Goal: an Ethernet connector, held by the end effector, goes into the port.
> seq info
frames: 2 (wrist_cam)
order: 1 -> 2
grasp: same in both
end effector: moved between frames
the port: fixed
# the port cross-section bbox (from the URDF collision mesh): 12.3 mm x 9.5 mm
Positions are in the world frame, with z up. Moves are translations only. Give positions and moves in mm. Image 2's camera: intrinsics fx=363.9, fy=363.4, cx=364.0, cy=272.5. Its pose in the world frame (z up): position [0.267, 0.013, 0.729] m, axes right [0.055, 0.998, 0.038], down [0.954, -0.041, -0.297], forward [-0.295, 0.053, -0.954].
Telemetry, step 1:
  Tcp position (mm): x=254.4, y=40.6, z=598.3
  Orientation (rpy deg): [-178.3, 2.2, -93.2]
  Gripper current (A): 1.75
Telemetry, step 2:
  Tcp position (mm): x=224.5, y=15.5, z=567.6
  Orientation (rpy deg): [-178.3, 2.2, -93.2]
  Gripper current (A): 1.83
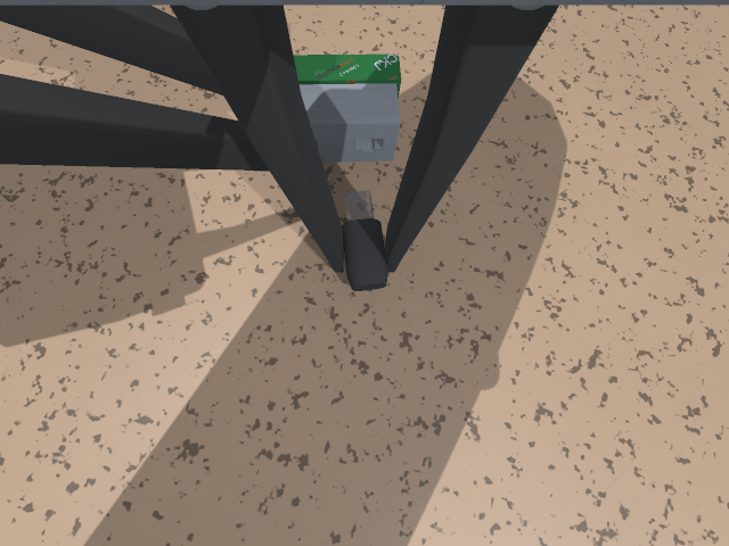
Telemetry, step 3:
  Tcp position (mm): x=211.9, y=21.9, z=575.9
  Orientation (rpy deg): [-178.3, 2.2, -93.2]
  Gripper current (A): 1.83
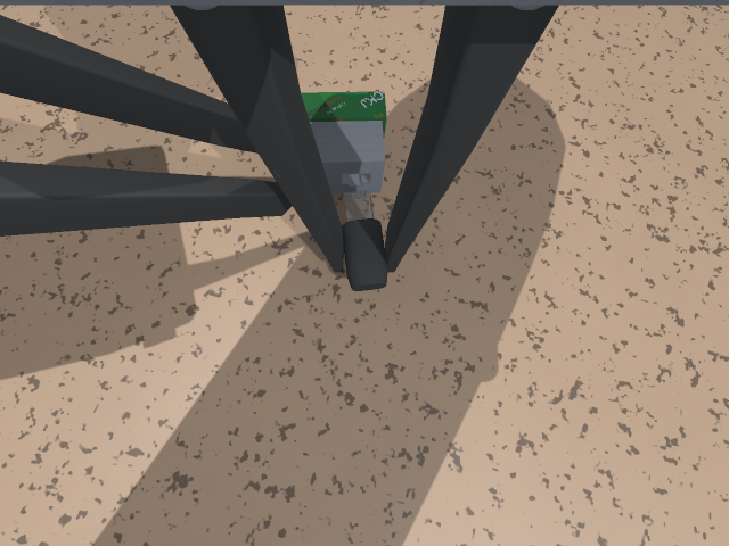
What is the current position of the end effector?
x=211.9, y=21.9, z=575.9
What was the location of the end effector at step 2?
x=224.5, y=15.5, z=567.6
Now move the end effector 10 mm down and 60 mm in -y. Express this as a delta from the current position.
x=0.0, y=-60.0, z=-10.0
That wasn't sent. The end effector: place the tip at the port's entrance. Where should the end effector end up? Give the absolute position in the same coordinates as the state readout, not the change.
x=202.9, y=21.9, z=574.4
